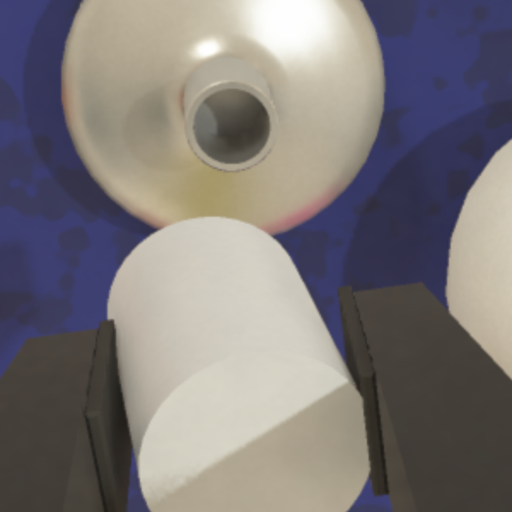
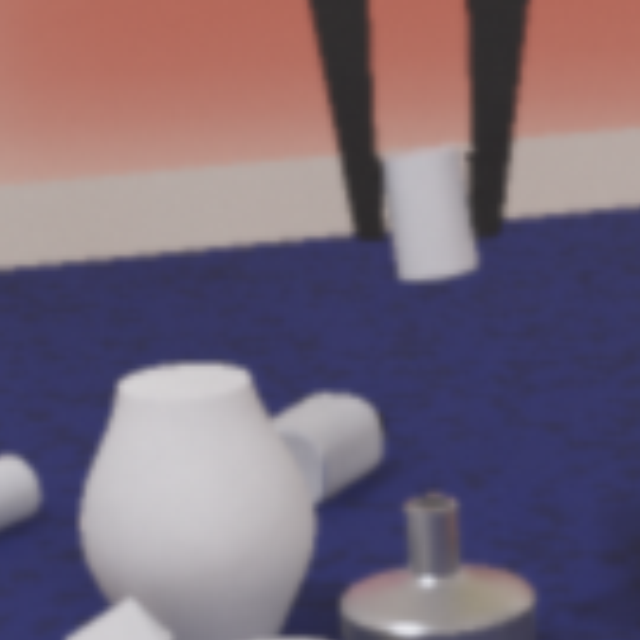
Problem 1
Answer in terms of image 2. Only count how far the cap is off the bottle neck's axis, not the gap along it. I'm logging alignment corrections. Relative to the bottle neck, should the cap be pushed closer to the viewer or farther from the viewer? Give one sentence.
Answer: It should be pushed closer to the viewer.
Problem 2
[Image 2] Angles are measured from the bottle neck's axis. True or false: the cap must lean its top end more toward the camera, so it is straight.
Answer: True
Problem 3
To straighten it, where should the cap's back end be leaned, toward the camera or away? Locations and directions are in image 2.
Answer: It should be leaned toward the camera.
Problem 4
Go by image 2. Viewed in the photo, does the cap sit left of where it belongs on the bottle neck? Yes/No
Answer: No
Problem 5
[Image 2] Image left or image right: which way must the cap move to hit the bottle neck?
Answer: Image left
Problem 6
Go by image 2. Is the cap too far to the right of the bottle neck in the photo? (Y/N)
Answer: Y
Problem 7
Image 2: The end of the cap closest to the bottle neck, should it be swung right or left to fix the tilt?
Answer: It should be swung left.
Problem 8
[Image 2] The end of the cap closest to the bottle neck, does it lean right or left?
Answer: It leans right.
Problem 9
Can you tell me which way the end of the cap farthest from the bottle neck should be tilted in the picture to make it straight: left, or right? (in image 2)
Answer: Right
